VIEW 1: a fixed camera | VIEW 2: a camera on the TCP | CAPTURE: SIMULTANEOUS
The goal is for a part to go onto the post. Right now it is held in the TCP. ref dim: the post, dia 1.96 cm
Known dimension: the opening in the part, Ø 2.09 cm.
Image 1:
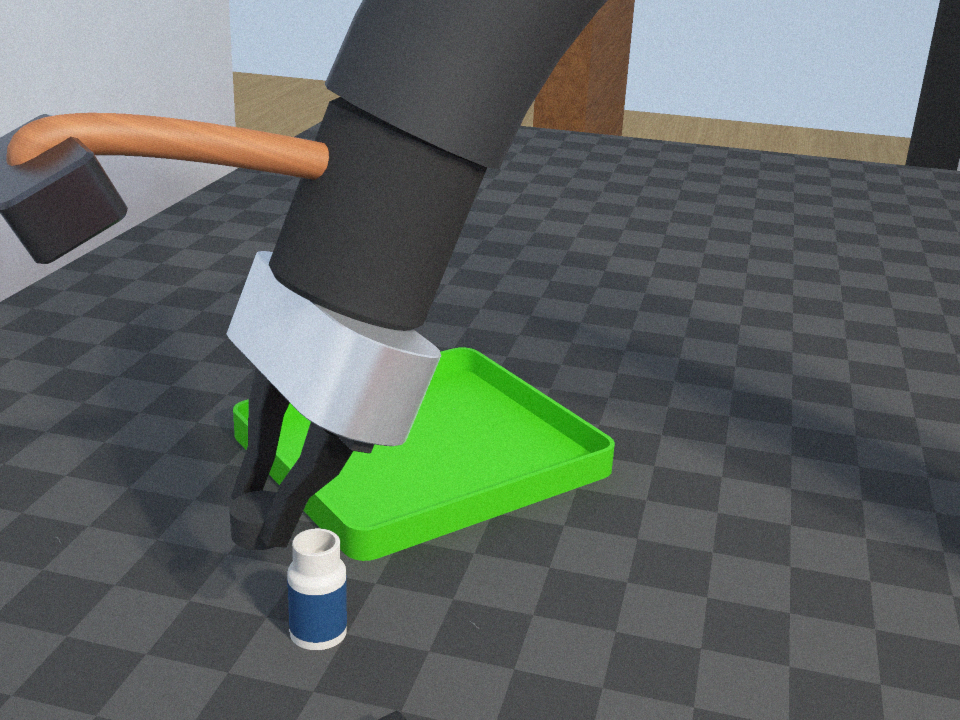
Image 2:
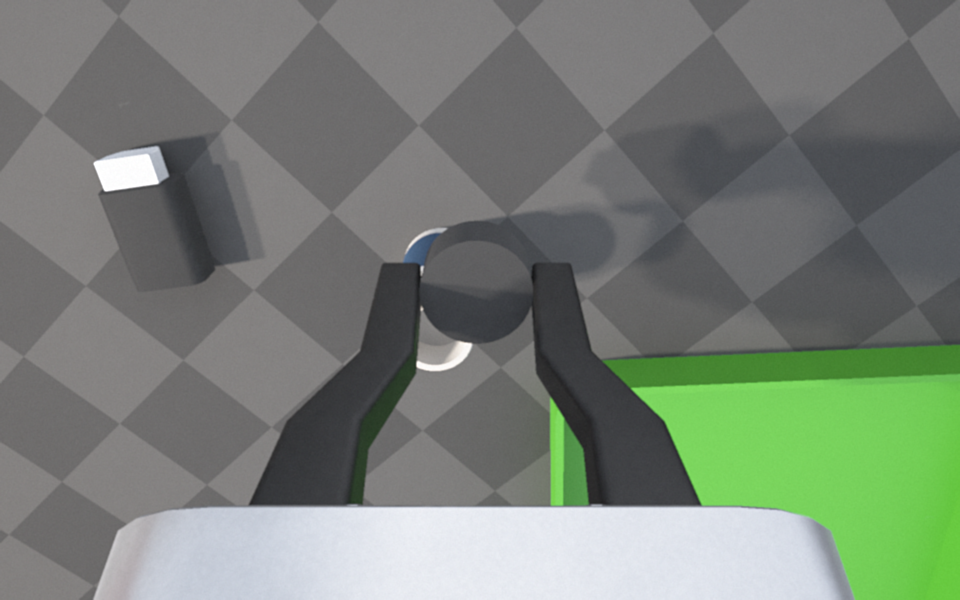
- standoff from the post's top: 4.0 mm
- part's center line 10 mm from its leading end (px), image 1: (259, 512)
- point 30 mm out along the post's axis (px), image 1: (314, 479)
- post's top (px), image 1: (316, 541)
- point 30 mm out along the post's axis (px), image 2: (425, 407)
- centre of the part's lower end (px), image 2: (476, 270)
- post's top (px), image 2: (434, 337)
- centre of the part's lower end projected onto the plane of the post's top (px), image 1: (261, 541)
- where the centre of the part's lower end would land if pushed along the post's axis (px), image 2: (476, 263)
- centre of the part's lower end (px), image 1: (260, 533)
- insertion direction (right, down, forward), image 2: [0.00, -0.43, 0.90]
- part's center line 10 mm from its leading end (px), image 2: (476, 288)

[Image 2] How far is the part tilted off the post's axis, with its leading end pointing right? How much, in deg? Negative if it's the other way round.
0
